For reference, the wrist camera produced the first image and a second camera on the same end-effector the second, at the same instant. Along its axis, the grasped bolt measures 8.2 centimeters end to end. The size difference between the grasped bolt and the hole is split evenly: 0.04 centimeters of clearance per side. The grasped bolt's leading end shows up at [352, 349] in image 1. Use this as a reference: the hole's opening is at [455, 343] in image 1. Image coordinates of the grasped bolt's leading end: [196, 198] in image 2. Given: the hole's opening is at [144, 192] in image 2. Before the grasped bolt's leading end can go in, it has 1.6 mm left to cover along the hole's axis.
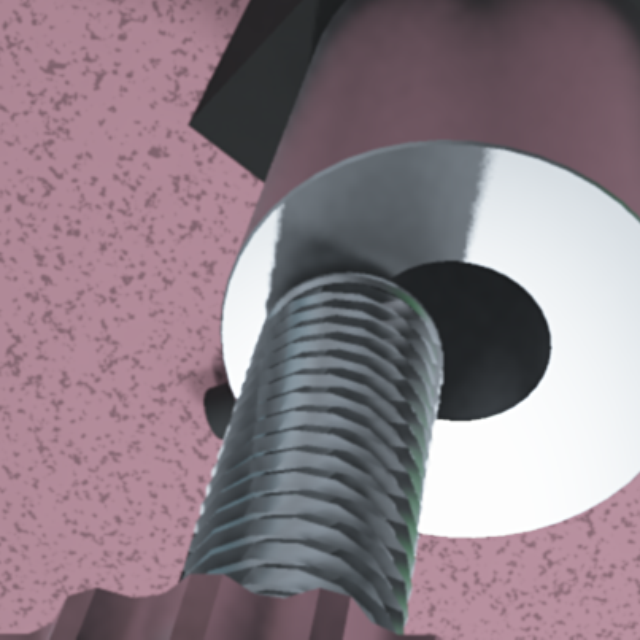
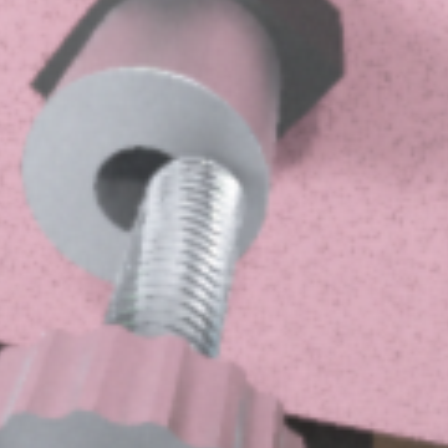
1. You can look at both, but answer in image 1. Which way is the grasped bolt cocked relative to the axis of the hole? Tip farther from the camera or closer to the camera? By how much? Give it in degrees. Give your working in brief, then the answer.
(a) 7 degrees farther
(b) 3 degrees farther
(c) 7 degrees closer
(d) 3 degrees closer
Tip at [352, 349]
30 mm back along its center line: [312, 522]
If it were straight, that would be at [307, 534]
The difference has a component of 12.9 px closer to the camera
At about 8.53 px/mm, that's 12.9 / 8.53 = 1.5 mm
Its rear end leans asin(1.5 / 30) = 3° that way, so its tip points farther from the camera
Answer: b
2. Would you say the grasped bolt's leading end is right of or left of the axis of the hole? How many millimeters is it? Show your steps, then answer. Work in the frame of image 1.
Tip at [352, 349], hole at [455, 343]
Gap along the axis ≈ 1.6 mm
Pushed straight in, it lands at [354, 340]
Its miss has a component of 99.6 px left
Scale that way ≈ 9.35 px/mm
Offset = 99.6 / 9.35 = 10.7 mm
Answer: Left, 10.7 mm
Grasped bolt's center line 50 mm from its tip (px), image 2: [153, 371]
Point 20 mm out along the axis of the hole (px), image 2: [125, 245]
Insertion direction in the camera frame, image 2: [0.01, -0.43, 0.90]
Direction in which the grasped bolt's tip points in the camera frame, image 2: [0.02, -0.47, 0.88]
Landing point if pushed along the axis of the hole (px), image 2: [197, 194]
